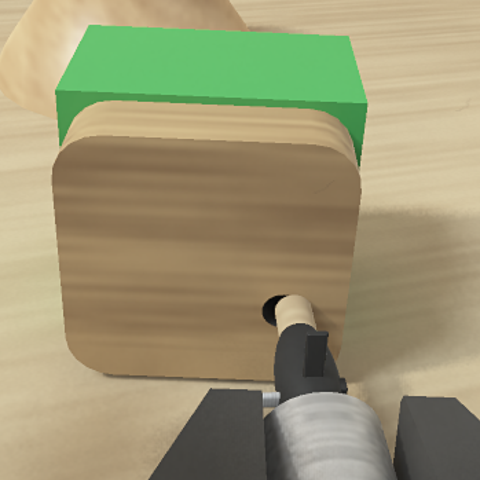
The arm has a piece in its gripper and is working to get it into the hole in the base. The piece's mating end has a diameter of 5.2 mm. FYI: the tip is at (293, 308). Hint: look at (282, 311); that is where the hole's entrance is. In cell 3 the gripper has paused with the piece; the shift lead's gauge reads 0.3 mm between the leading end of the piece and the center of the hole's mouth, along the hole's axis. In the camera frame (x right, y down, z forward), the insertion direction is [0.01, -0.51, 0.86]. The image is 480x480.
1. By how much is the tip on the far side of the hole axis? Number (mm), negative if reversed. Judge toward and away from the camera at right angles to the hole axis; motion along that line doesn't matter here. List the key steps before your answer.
Tip at (293, 308), hole at (282, 311)
Gap along the axis ≈ 0.3 mm
Pushed straight in, it lands at (292, 307)
Its miss has a component of 3.4 px toward the camera
Scale that way ≈ 5.56 px/mm
Offset = 3.4 / 5.56 = 0.6 mm
Final answer: -0.6

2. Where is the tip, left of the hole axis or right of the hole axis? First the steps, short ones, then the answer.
Tip at (293, 308), hole at (282, 311)
Gap along the axis ≈ 0.3 mm
Pushed straight in, it lands at (292, 307)
Its miss has a component of 10.6 px right
Scale that way ≈ 7.05 px/mm
Offset = 10.6 / 7.05 = 1.5 mm
Final answer: right

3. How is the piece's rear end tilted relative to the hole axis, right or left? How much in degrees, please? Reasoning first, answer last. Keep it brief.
Tip at (293, 308)
20 mm back along its center line: (313, 412)
If it were straight, that would be at (299, 413)
The difference has a component of 13.5 px right
At about 8.31 px/mm, that's 13.5 / 8.31 = 1.6 mm
Its rear end leans asin(1.6 / 20) = 5° that way, so its tip points left
Final answer: 5° right

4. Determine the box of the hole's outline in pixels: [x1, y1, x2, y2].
[261, 294, 303, 327]

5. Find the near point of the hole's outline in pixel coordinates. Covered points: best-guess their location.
(281, 294)

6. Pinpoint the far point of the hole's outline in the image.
(283, 327)

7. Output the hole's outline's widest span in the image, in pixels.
42

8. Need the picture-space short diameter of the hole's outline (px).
33
